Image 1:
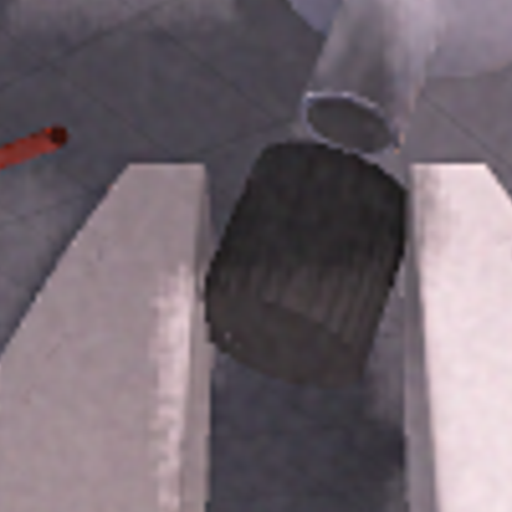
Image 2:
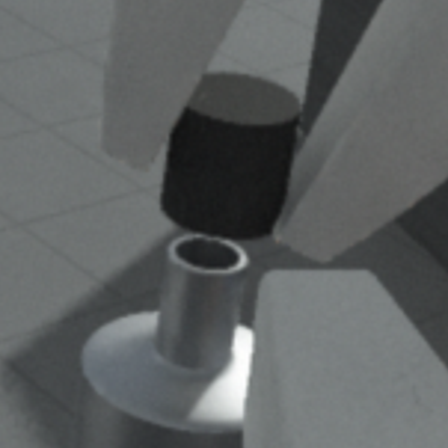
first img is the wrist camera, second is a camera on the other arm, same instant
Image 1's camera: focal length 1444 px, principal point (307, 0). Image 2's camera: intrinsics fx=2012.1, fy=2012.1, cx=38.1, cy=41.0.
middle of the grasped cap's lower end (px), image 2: (221, 211)
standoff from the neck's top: 6.8 mm
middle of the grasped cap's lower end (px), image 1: (334, 191)
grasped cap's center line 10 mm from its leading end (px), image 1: (298, 283)
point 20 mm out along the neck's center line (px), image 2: (229, 115)
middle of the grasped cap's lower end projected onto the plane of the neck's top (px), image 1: (357, 132)
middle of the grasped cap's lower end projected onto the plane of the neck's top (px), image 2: (213, 257)
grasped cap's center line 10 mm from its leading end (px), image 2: (232, 141)
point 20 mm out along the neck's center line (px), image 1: (277, 308)
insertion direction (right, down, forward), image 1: [0.33, -0.75, 0.57]
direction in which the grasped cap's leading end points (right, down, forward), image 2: [-0.10, 0.92, 0.38]
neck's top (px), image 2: (207, 253)
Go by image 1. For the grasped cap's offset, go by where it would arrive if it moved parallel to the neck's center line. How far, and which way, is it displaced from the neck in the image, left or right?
1.0 mm right
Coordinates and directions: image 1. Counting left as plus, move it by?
1.0 mm
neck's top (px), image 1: (348, 126)
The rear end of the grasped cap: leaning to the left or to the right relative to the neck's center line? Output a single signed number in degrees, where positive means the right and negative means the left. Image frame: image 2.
0.0
